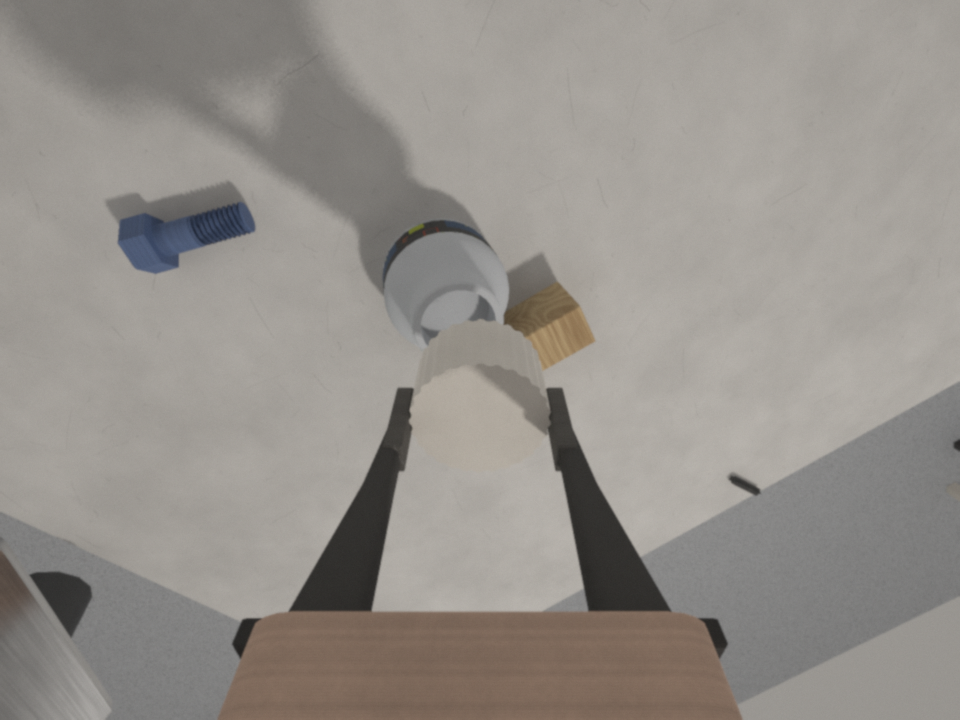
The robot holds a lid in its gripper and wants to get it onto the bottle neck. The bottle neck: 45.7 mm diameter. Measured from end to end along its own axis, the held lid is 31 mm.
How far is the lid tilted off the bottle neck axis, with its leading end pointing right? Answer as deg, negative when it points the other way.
12
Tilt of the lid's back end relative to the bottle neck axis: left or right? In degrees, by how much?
left, 12 deg
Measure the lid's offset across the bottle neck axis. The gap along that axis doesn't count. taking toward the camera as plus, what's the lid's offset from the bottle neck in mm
-1.3 mm
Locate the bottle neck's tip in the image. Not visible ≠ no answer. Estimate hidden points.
(458, 325)
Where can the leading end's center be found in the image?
(479, 373)
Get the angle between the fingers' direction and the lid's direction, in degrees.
0 deg
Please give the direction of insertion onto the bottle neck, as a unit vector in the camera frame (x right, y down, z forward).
[-0.20, -0.51, 0.83]
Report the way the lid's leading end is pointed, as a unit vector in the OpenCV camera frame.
[0.00, -0.55, 0.84]
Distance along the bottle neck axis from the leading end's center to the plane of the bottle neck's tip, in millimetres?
42.7 mm
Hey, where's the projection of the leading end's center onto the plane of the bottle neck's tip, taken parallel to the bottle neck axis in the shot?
(462, 326)
